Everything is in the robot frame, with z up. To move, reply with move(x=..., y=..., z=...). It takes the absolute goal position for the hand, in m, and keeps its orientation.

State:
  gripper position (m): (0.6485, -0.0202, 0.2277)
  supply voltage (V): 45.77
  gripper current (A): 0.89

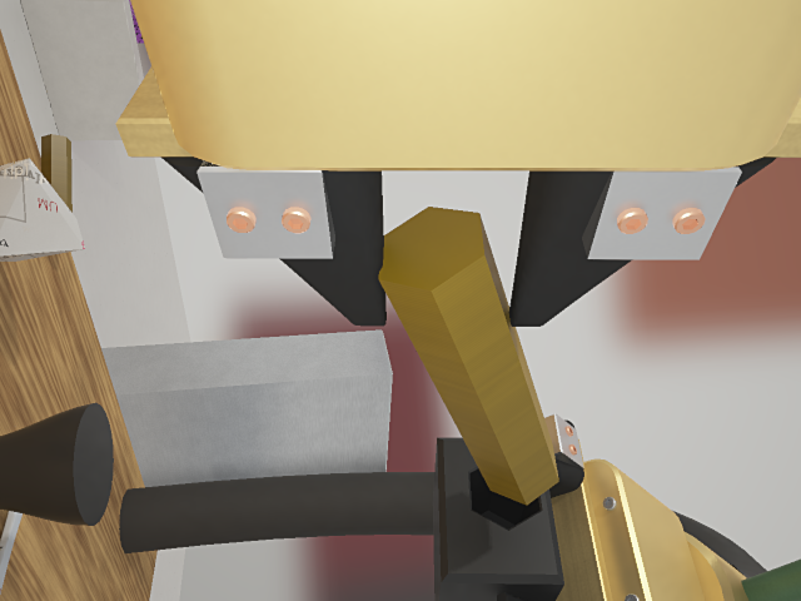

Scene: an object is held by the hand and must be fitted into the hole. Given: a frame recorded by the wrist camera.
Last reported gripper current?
0.89 A
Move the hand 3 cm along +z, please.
move(x=0.6485, y=-0.0202, z=0.2577)
